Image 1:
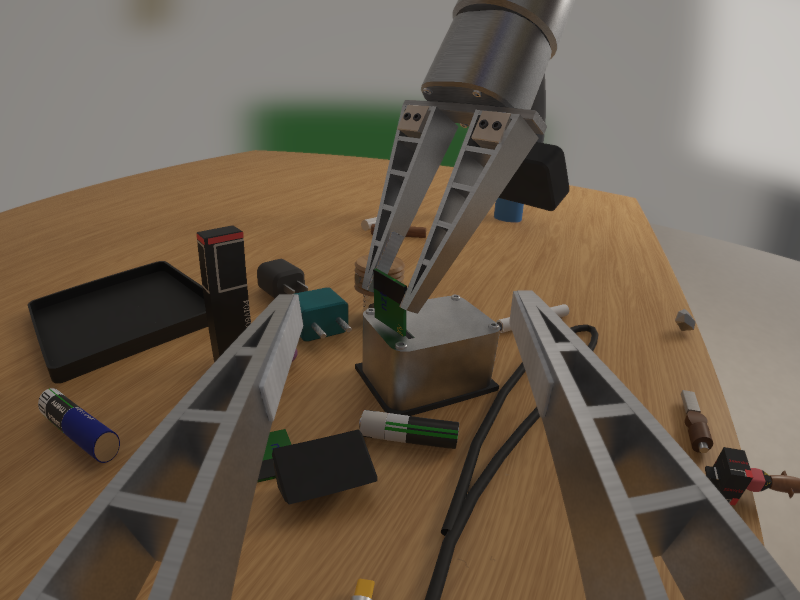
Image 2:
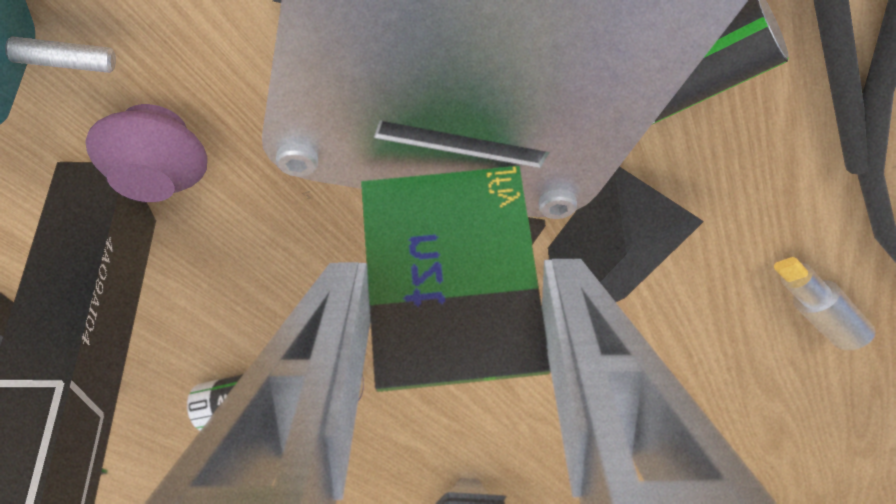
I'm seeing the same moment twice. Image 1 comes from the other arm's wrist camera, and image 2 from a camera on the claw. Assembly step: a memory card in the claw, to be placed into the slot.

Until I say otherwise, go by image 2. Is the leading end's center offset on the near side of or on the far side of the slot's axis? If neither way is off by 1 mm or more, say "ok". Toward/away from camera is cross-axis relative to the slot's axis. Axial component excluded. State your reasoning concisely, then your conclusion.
Image 2: leading end at x=440, y=176, slot at x=463, y=144
Image 1: leading end at x=389, y=326, slot at x=401, y=327
Let g be the gap along the axis, d the offset away from image 2's camera, and s the offset to the right in image 2
s ≈ -3.5 mm
In image 2 it looks 4.6 mm out along the axis: 0.77 g + 0.63 d + 0.01 s = 4.6
In image 1 it looks 0.5 mm out along the axis: 0.88 g - 0.34 d - 0.34 s = 0.5
Solving: g = 1.4 mm, d = 5.6 mm
So: Far side

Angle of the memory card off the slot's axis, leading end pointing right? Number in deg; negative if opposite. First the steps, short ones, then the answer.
Leading end at x=440, y=176
30 mm back along its center line: x=462, y=367
If it were straight, that would be at x=441, y=358
The difference has a component of 20.3 px right
At about 7.44 px/mm, that's 20.3 / 7.44 = 2.7 mm
Its rear end leans asin(2.7 / 30) = 5° that way, so its leading end points left
So: -5

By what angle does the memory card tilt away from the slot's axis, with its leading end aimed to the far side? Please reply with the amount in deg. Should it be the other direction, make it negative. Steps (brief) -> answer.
Leading end at x=440, y=176
30 mm back along its center line: x=462, y=367
If it were straight, that would be at x=441, y=358
The difference has a component of 12.6 px to the far side
At about 3.02 px/mm, that's 12.6 / 3.02 = 4.2 mm
Its rear end leans asin(4.2 / 30) = 8° that way, so its leading end points to the near side
So: -8

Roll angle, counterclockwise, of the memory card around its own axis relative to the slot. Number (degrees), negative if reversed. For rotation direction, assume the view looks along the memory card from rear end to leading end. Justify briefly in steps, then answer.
Across its leading end, its midline runs from x=361, y=183 to x=519, y=168
Matched to the slot, that would run from x=362, y=171 to x=513, y=180
So it's rolled about 18° counterclockwise
So: +18
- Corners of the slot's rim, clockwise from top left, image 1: x=389, y=318, x=394, y=317, x=414, y=337, x=408, y=338
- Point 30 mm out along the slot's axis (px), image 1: x=404, y=278
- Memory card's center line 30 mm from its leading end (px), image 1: x=389, y=280
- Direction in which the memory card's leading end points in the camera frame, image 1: [-0.01, 0.83, 0.55]
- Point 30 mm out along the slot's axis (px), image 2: x=467, y=329
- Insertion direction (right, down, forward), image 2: [-0.01, -0.86, 0.52]
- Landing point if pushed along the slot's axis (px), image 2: x=440, y=169
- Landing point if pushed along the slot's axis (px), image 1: x=389, y=328

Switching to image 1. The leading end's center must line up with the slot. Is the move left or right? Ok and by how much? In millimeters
Right, 6.5 mm

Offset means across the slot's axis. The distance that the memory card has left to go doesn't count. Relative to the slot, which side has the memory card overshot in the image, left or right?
Left
